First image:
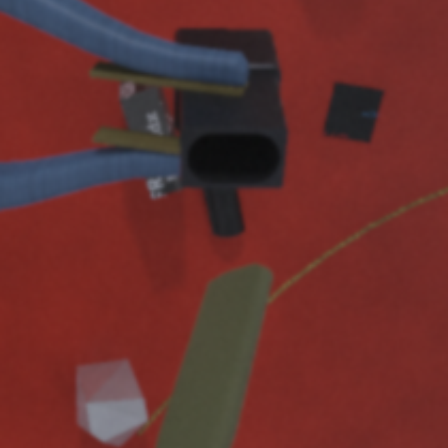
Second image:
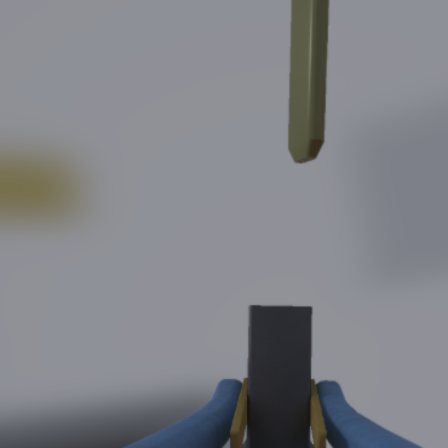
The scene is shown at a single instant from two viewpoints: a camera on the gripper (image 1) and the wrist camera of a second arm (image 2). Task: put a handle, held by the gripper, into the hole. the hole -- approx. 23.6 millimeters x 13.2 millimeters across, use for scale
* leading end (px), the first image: (242, 273)
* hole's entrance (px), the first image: (233, 158)
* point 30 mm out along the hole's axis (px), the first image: (240, 217)
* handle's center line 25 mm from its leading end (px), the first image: (224, 338)
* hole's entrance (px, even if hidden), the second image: (280, 312)
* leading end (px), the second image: (305, 160)
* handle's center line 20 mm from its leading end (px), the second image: (307, 84)
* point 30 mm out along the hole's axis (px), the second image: (282, 207)
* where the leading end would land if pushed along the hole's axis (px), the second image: (302, 313)
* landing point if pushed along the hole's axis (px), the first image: (232, 181)
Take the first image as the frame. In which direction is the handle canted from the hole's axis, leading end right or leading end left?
right
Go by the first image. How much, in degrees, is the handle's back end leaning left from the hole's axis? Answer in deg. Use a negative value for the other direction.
12
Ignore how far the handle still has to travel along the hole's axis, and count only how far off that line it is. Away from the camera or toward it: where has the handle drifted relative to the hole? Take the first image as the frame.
Away from it
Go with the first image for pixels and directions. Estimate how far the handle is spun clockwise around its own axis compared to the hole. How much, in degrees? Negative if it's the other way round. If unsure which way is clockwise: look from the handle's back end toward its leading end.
-26
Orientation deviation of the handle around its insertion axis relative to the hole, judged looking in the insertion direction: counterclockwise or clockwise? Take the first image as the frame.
counterclockwise
